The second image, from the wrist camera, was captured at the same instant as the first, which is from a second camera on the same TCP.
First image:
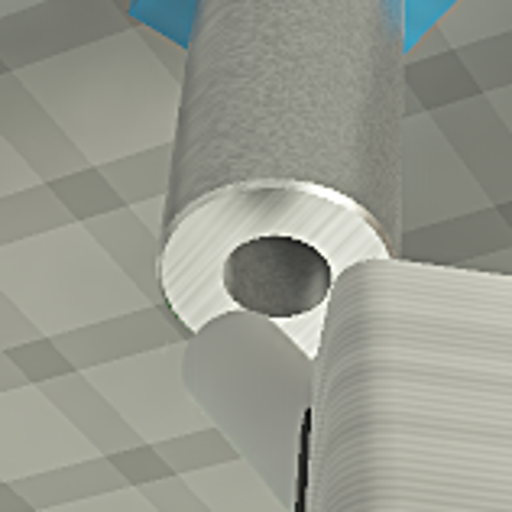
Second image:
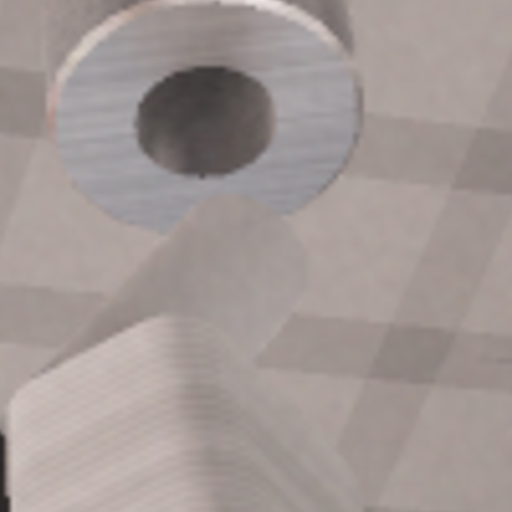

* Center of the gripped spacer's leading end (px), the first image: (234, 361)
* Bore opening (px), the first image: (277, 277)
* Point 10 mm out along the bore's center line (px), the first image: (267, 390)
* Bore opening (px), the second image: (205, 122)
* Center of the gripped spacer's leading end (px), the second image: (245, 256)
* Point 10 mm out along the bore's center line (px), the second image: (221, 261)
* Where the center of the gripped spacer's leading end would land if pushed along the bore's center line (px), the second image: (232, 148)
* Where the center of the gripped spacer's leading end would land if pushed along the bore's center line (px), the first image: (243, 274)
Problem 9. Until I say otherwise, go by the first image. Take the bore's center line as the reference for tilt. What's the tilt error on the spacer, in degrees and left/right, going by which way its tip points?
23° left
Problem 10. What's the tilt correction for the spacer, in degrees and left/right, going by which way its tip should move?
23° right
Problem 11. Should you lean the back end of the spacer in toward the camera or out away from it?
away
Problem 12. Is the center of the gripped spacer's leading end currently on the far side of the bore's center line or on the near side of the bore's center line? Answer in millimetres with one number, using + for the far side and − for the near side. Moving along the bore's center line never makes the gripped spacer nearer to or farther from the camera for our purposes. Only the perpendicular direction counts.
0.0
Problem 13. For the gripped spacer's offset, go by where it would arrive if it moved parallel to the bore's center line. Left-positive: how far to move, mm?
-2.1 mm
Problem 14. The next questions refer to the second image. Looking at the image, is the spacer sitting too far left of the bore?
No
